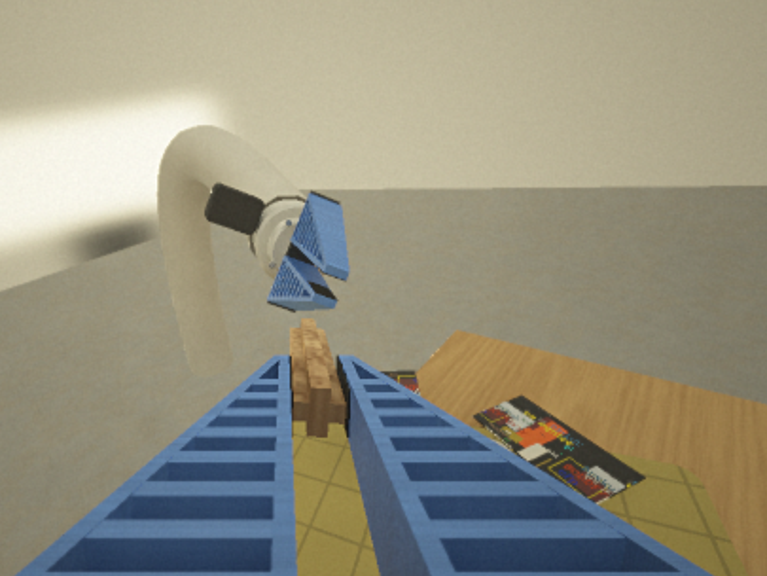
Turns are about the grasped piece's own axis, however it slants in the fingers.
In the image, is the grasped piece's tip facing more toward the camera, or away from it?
away
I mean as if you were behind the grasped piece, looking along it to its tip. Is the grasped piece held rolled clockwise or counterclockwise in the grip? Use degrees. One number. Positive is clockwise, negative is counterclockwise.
+3.6
